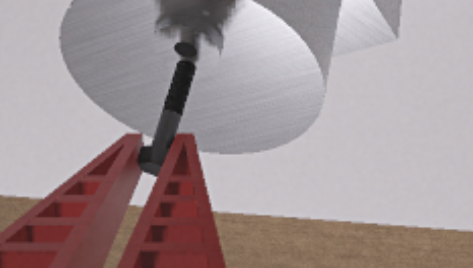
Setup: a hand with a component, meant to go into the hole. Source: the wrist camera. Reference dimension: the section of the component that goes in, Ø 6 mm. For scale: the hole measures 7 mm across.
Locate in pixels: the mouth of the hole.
(185, 49)
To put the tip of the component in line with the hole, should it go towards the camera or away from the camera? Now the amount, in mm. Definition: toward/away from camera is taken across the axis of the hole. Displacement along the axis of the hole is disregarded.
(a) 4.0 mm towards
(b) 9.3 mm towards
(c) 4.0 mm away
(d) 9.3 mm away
a
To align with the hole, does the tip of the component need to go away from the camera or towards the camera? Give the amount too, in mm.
towards, 4.0 mm
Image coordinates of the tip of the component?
(187, 64)
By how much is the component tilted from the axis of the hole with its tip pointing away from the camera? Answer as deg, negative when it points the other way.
-7
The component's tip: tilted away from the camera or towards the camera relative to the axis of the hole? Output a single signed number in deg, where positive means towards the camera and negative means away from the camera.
7
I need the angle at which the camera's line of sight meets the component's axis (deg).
60 degrees
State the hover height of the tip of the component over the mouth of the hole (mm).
2.0 mm
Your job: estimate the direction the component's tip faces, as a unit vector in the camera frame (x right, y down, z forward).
[0.17, -0.82, 0.55]
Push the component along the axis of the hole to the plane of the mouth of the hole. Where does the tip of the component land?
(188, 59)
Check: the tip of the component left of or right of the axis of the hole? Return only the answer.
right
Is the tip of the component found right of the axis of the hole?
yes
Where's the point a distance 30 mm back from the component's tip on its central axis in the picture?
(158, 155)
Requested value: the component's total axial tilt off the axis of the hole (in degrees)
8 degrees
